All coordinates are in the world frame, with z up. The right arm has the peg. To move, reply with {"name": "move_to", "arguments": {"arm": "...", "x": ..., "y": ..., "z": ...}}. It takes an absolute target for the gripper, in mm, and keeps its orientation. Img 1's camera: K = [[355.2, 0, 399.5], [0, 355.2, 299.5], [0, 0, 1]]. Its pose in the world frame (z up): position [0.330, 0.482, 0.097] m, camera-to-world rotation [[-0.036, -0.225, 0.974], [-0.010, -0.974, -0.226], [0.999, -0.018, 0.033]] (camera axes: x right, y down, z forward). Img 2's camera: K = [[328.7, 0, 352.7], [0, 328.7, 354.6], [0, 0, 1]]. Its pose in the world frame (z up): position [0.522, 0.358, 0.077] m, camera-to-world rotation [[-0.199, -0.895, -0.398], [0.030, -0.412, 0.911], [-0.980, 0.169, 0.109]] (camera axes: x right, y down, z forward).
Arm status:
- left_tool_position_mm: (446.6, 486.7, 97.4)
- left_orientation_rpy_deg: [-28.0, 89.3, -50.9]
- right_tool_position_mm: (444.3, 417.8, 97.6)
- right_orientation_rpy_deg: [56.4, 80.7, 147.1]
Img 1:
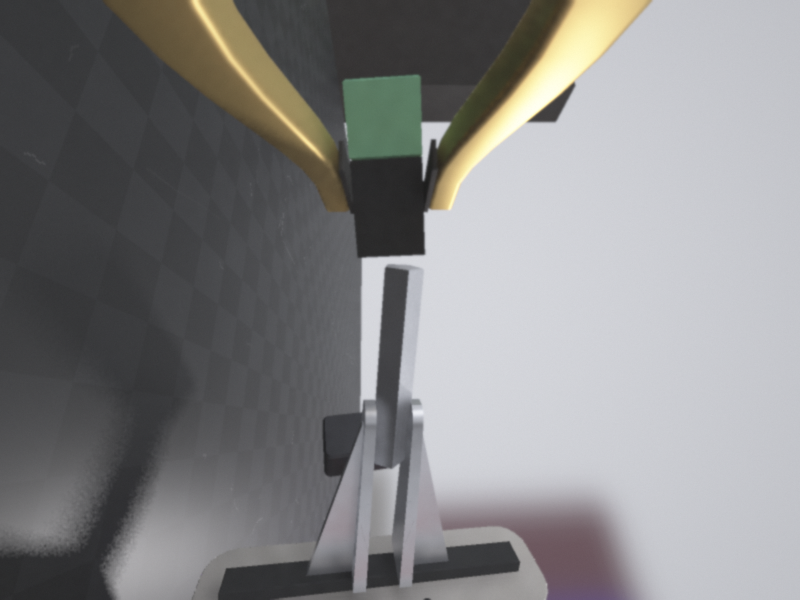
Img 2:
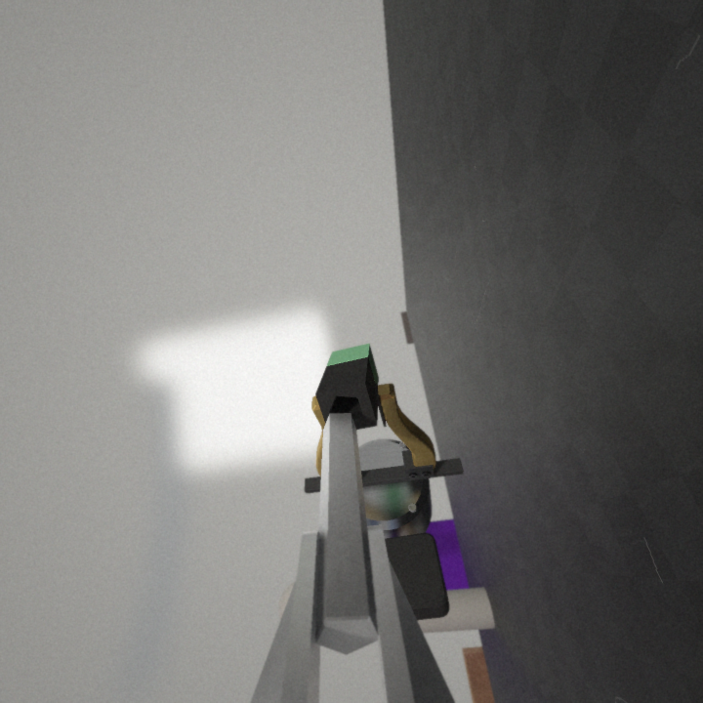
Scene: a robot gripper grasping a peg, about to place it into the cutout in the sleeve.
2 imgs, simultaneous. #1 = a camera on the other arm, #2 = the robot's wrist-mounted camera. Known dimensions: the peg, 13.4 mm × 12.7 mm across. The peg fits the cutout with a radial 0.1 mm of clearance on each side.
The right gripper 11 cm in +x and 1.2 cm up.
{"name": "move_to", "arguments": {"arm": "right", "x": 554.3, "y": 417.8, "z": 109.6}}
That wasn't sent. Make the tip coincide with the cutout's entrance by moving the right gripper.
{"name": "move_to", "arguments": {"arm": "right", "x": 447.6, "y": 422.5, "z": 94.5}}
